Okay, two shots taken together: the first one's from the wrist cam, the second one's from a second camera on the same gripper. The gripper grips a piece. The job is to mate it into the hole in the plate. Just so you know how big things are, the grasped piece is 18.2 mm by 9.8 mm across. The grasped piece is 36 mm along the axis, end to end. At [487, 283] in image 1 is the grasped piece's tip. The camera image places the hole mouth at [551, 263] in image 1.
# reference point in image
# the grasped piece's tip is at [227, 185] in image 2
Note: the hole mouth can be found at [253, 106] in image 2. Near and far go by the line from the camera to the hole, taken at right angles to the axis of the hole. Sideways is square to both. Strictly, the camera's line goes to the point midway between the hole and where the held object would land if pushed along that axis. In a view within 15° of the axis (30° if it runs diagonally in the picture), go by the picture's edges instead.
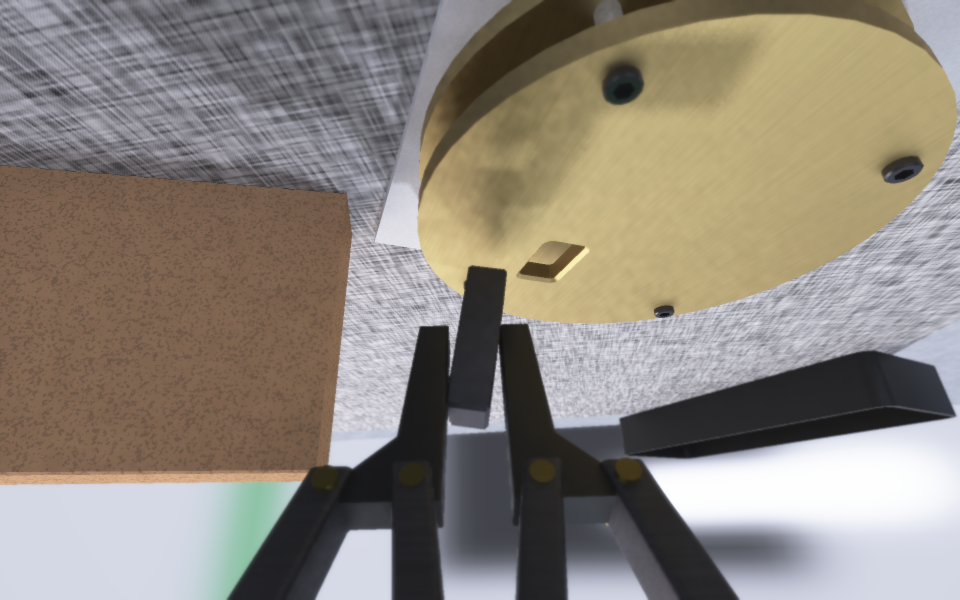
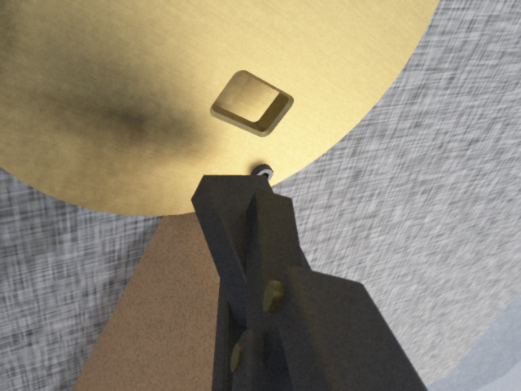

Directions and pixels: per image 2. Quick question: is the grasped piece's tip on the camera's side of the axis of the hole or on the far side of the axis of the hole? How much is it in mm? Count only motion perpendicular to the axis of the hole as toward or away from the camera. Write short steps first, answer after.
Image 2: tip at [227, 185], hole at [253, 106]
Image 1: tip at [487, 283], hole at [551, 263]
Let g be the gap along the axis, d the offset away from image 2's camera, and s the offset to the right in image 2
s ≈ -17.2 mm
In image 2 it looks 10.9 mm out along the axis: 0.7 g + 0.71 d + 0.07 s = 10.9
In image 1 it looks -17.1 mm across the axis (right is positive): -0.8 d + 0.61 s = -17.1
Solving: g = 8.9 mm, d = 8.3 mm
Final answer: Far side, 8.3 mm
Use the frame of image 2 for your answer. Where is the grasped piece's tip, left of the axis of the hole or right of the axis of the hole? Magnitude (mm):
Left, 17.2 mm
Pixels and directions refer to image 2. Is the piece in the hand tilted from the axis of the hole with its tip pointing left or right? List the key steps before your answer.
Tip at [227, 185]
10 mm back along its center line: [240, 215]
If it were straight, that would be at [245, 211]
The difference has a component of 6.2 px left
At about 4.09 px/mm, that's 6.2 / 4.09 = 1.5 mm
Its tail end leans asin(1.5 / 10) = 9° that way, so its tip points right
Final answer: Right
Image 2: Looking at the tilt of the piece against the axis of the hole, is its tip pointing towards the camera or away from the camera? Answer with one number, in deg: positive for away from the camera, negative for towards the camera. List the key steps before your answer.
If it were straight, the piece would be seen about 50° from end-on
It's seen about 55° from end-on
Its tail end leans 55 - 50 = 5° away from the camera, so its tip points towards the camera
Final answer: -5
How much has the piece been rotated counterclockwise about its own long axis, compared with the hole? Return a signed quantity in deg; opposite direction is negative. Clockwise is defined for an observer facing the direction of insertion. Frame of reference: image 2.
19
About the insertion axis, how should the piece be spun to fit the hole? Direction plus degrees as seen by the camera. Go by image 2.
CW 19°
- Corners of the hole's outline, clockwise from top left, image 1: [548, 242], [587, 248], [553, 282], [517, 276]
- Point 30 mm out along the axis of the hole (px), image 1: [561, 365]
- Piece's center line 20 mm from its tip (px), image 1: [477, 353]
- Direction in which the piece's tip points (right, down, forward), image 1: [0.13, -0.87, 0.47]
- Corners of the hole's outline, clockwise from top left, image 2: [239, 71], [292, 100], [265, 135], [211, 111]
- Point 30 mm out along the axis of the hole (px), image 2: [316, 182]
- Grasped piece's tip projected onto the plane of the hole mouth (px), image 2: [213, 164]
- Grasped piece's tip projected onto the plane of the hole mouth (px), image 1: [486, 255]
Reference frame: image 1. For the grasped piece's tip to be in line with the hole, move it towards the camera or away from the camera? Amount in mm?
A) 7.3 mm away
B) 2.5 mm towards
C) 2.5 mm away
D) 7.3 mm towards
A
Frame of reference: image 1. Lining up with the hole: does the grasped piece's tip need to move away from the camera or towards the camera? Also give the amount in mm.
Away, 7.3 mm
